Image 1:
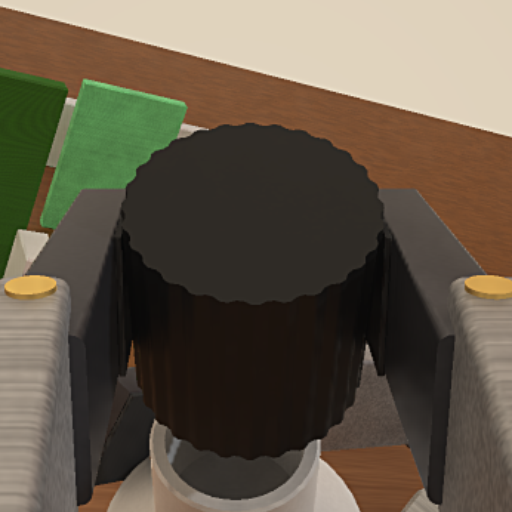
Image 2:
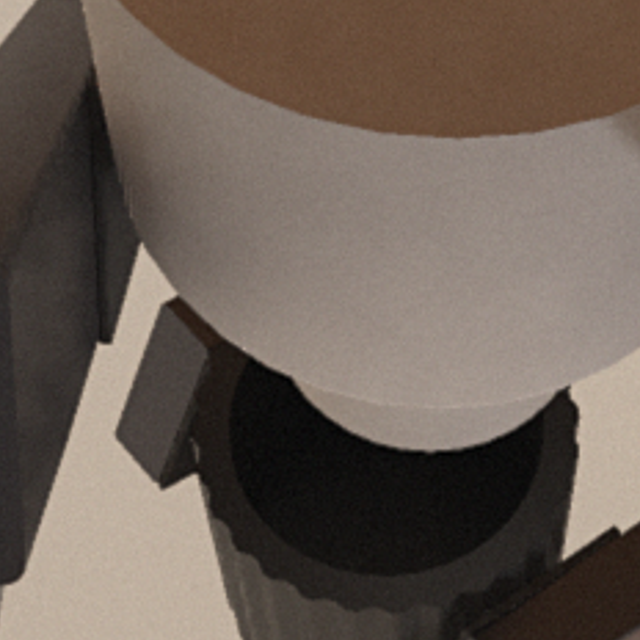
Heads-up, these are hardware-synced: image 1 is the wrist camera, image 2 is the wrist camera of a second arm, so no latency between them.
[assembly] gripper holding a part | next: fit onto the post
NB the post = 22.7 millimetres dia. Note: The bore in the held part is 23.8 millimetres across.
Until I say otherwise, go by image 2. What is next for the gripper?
Move the part 2.9 mm right and 5.1 mm to the far side. Then push it straight on.
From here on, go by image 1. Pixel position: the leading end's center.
(248, 363)
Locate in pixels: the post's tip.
(235, 438)
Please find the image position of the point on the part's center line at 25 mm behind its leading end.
(252, 226)
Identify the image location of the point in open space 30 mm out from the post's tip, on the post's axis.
(236, 280)
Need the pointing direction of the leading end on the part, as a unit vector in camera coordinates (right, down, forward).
[0.00, 0.71, 0.70]
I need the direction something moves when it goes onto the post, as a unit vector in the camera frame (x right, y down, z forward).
[0.00, 0.73, 0.69]
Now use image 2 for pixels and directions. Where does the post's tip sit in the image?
(427, 309)
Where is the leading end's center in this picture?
(385, 422)
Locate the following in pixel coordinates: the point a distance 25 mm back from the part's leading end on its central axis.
(390, 543)
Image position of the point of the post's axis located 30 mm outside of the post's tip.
(421, 475)
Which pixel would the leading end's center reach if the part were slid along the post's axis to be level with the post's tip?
(386, 370)
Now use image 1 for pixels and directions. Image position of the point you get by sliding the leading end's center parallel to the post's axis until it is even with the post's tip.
(247, 404)
